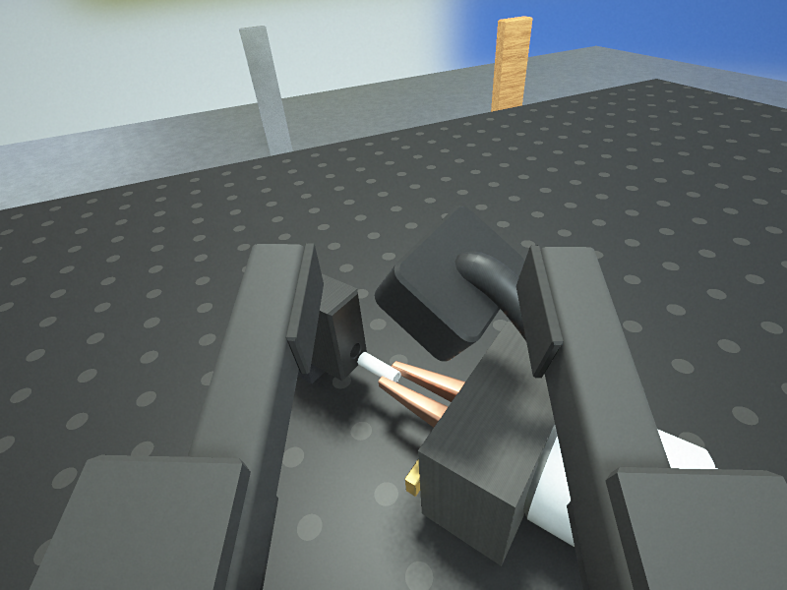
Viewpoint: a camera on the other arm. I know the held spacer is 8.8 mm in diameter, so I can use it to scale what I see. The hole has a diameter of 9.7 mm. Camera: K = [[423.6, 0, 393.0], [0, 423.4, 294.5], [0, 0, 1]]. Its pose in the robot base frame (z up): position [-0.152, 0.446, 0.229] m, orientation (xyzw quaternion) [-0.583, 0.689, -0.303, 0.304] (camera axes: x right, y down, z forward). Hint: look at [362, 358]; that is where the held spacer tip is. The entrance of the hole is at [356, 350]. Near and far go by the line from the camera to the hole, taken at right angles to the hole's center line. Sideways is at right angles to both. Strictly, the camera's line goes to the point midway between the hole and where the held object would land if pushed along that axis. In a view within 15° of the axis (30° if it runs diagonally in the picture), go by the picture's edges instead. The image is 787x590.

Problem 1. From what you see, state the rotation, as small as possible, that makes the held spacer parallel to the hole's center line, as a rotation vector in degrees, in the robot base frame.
[-1, 1, 2]
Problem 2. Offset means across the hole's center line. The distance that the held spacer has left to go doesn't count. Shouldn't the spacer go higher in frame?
Yes
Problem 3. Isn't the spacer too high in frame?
No
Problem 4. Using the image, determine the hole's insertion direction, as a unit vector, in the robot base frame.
[0.69, 0.73, 0.00]
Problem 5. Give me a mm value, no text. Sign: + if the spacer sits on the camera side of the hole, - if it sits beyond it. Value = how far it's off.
-3.4
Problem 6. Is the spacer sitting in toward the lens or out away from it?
out
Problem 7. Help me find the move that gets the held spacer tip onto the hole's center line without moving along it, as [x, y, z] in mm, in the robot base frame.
[0.1, -0.1, 4.1]
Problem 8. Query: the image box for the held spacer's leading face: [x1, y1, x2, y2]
[357, 352, 367, 364]
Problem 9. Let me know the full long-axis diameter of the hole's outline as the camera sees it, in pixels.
16
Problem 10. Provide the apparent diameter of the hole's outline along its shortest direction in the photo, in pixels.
8
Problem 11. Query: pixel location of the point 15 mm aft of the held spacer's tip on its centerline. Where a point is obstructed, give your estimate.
[381, 369]
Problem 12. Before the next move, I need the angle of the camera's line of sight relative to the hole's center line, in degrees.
59
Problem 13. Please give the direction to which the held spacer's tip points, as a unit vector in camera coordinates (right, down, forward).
[-0.79, -0.36, 0.50]
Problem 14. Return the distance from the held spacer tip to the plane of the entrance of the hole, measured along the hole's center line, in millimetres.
4.6
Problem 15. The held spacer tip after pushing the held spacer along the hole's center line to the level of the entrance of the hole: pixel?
[356, 355]
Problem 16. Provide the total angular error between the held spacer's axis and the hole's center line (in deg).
3
